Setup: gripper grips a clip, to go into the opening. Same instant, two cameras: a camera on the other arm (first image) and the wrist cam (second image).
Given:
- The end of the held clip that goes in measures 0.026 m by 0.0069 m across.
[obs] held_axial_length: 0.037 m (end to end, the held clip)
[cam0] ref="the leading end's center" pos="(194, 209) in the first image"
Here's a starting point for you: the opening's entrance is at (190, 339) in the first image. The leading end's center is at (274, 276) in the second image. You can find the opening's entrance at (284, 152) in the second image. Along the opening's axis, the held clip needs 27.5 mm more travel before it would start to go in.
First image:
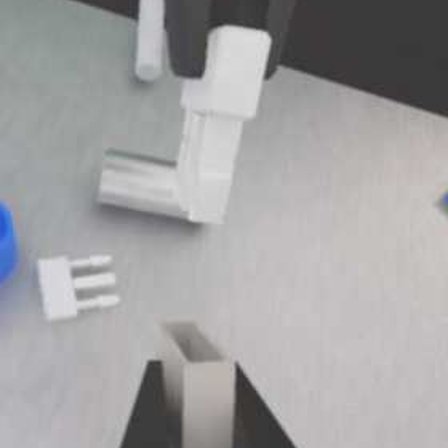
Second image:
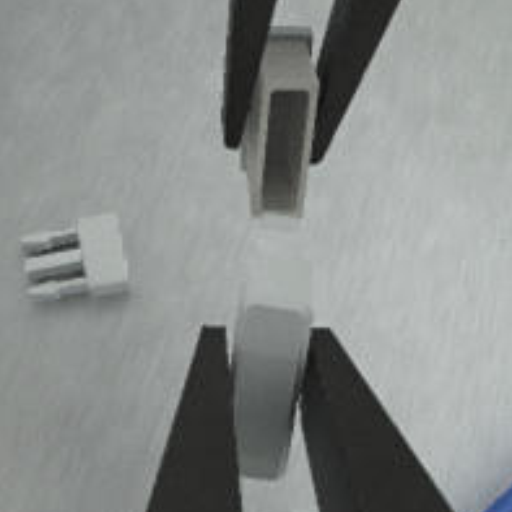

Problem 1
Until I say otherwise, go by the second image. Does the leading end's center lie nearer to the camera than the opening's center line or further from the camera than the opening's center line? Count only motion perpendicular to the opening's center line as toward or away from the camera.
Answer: further
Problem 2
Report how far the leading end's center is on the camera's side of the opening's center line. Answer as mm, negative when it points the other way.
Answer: -9.2
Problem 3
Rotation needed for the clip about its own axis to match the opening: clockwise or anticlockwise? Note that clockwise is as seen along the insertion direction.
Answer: anticlockwise
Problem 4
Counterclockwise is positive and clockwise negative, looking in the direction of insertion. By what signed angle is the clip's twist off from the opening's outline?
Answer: -2.7°
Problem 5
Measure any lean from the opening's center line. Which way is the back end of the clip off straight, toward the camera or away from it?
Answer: Toward the camera, by 9.8°.
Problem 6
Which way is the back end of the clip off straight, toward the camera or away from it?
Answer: Toward the camera, by 9.8°.
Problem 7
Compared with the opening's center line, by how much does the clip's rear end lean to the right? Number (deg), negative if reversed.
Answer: -5.8
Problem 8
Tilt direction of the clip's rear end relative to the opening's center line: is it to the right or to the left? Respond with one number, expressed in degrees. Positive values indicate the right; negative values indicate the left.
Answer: -5.8
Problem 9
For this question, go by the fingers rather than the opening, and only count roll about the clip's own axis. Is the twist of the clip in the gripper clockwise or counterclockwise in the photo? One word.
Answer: clockwise
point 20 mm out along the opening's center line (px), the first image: (191, 250)
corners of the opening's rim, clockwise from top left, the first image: (161, 322), (191, 321), (225, 360), (189, 363)
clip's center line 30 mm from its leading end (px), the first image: (221, 68)
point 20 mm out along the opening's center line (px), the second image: (294, 205)
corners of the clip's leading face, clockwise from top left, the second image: (263, 212), (303, 218), (284, 337), (246, 331)
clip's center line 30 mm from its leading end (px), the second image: (265, 370)
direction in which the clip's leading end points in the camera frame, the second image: [0.18, -0.39, 0.90]
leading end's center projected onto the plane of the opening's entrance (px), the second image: (262, 197)
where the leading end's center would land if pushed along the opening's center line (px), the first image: (193, 324)
